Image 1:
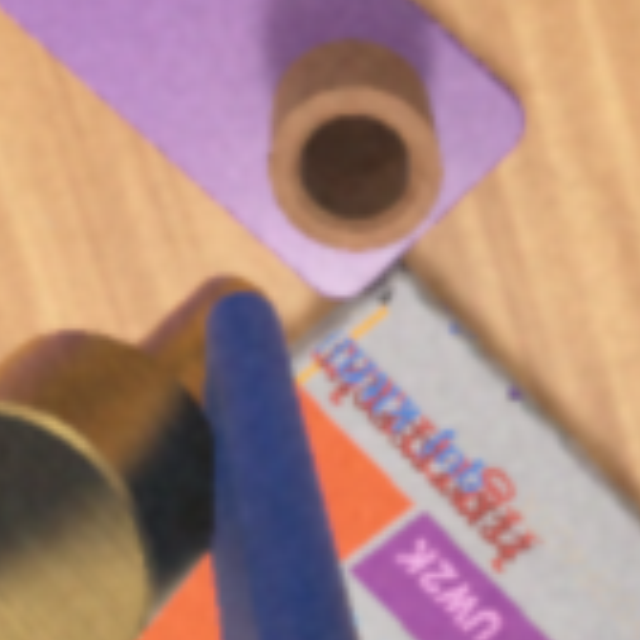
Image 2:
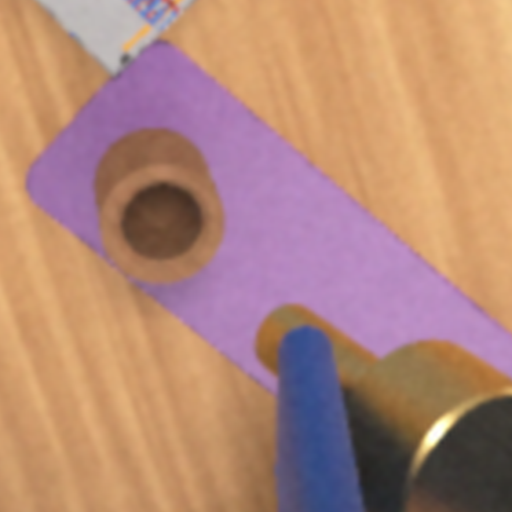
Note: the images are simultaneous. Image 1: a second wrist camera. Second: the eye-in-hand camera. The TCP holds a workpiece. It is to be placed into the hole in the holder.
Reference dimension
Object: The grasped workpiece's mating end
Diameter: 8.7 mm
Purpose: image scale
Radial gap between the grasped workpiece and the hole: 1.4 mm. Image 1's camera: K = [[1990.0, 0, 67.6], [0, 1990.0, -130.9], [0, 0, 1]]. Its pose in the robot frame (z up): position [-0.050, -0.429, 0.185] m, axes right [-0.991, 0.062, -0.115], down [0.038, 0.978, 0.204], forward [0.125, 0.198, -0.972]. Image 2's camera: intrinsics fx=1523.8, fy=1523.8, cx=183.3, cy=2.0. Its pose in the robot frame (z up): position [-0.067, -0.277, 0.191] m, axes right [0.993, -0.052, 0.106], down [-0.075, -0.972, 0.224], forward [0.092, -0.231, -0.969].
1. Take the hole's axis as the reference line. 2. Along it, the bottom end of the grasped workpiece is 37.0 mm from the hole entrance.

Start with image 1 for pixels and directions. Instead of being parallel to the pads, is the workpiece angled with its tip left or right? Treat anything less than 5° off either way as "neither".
Right
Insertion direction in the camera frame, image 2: [-0.11, -0.22, 0.97]
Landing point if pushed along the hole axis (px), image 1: (248, 167)
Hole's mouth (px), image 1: (355, 170)
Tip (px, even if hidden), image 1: (237, 320)
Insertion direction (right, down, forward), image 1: [0.12, -0.20, 0.97]
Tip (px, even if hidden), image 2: (283, 335)

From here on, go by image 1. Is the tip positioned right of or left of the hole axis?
Left

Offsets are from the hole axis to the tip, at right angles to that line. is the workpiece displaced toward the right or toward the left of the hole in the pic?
toward the left
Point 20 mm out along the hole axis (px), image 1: (360, 246)
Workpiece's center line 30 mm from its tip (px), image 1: (75, 485)
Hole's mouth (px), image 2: (162, 224)
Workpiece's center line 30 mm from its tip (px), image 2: (435, 449)
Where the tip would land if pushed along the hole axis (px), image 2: (239, 221)

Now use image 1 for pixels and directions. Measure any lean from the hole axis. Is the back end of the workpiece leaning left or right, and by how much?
Left, 21°

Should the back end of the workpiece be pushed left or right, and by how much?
Right, 21°
